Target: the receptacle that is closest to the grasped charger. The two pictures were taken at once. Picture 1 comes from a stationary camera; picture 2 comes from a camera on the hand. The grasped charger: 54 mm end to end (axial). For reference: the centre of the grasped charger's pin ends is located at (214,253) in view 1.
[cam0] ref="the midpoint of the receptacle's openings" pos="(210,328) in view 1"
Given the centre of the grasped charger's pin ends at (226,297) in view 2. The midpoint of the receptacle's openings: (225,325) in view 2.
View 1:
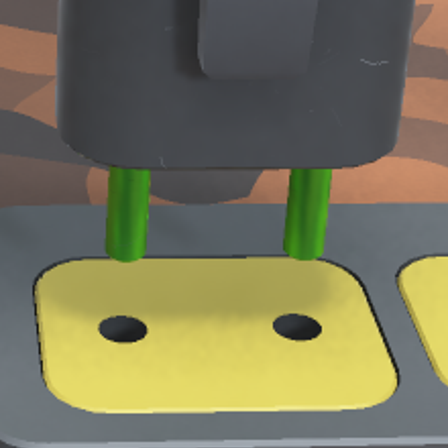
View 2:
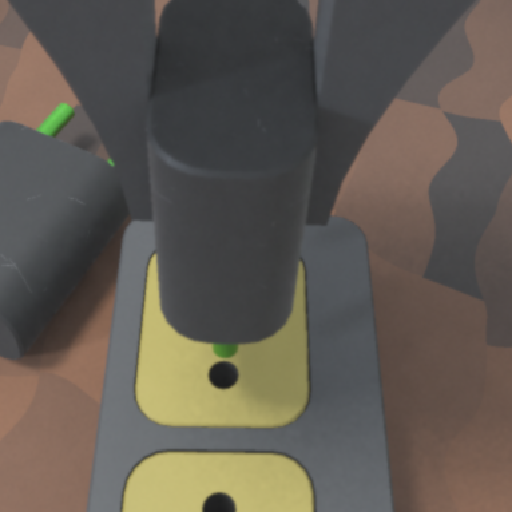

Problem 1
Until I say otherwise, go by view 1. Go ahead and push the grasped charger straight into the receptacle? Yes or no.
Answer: Yes. It's lined up and straight, so guide it straight in.
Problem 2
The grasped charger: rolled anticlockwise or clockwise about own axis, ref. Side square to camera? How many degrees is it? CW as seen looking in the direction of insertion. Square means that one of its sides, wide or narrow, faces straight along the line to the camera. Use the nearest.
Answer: anticlockwise, 11°
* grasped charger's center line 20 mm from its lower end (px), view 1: (227,83)
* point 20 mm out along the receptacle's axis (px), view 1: (223,165)
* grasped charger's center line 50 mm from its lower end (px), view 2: (234,92)
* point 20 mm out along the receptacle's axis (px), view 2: (227,263)
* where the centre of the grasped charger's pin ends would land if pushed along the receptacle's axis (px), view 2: (225,324)
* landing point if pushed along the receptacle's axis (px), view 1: (208,327)
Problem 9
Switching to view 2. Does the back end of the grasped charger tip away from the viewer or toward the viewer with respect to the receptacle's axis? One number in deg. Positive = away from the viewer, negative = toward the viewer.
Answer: 0
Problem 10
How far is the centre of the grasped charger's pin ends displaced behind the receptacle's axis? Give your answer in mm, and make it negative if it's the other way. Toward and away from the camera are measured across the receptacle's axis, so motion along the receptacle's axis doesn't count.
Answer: 0.2
